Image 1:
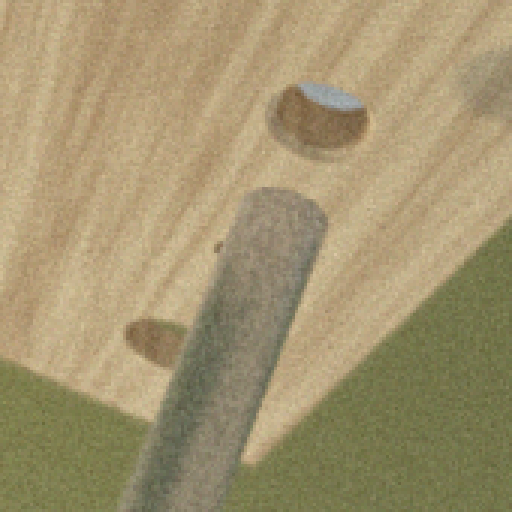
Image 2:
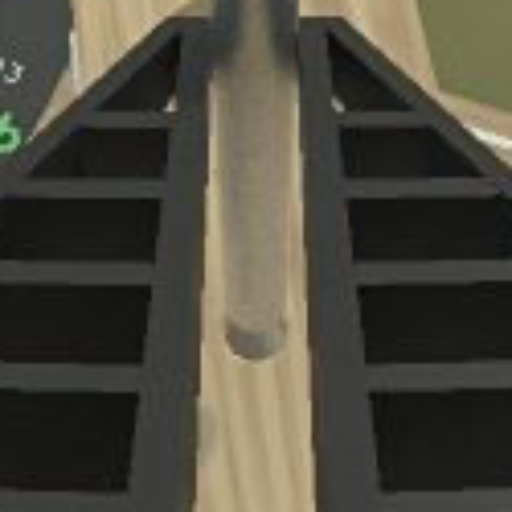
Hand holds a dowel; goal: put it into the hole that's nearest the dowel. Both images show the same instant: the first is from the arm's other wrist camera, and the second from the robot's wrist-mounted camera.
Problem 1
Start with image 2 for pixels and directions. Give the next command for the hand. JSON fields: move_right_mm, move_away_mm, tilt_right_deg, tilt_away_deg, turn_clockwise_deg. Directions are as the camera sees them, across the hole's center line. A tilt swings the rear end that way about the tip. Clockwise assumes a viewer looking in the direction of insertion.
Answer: {"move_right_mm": 0.0, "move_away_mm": 0.0, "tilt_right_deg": 0, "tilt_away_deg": 0, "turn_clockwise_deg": 0}
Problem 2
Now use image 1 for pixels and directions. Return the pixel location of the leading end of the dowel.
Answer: [283, 217]
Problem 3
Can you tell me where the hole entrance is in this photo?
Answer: [319, 124]
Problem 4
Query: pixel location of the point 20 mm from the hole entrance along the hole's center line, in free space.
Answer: [236, 336]
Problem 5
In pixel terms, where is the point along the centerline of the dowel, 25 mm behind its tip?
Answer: [176, 490]
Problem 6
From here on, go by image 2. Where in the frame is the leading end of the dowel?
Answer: [255, 302]
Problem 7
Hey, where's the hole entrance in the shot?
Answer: [255, 330]
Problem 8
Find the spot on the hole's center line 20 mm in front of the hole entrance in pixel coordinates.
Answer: [255, 264]
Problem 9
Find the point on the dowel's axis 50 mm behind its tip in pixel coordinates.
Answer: [254, 92]
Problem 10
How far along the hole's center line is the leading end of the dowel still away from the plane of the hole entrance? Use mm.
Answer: 8.9 mm
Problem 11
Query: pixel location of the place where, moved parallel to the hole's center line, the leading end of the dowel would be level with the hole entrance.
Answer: [255, 330]
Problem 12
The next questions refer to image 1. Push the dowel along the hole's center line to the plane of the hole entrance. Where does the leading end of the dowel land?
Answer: [319, 124]
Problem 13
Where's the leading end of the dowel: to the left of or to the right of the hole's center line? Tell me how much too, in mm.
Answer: 0.0 mm
